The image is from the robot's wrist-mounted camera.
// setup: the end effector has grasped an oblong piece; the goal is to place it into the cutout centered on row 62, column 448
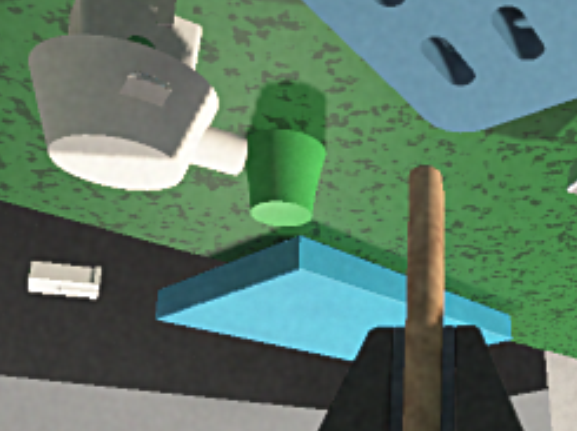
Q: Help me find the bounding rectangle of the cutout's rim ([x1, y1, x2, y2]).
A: [420, 36, 475, 85]
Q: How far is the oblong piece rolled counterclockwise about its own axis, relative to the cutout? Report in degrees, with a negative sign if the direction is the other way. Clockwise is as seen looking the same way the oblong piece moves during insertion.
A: -27.3
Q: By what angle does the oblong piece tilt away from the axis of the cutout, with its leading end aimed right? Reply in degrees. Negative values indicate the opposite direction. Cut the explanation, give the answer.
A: 0.0
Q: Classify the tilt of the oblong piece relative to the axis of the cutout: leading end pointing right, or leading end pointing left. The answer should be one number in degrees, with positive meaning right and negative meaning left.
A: 0.0
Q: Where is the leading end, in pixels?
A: (427, 183)
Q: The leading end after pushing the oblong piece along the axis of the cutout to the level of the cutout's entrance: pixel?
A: (428, 88)
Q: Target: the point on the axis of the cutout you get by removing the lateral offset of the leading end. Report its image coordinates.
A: (448, 160)
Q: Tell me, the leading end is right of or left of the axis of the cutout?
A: left
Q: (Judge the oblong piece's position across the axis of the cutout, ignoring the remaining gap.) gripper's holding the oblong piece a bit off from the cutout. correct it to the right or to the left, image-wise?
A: to the right
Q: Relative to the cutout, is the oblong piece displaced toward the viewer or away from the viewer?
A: Away from the viewer
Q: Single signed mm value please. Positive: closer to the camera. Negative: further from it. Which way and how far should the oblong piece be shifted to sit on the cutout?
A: 7.1
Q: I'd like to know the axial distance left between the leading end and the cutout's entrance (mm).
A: 19.6
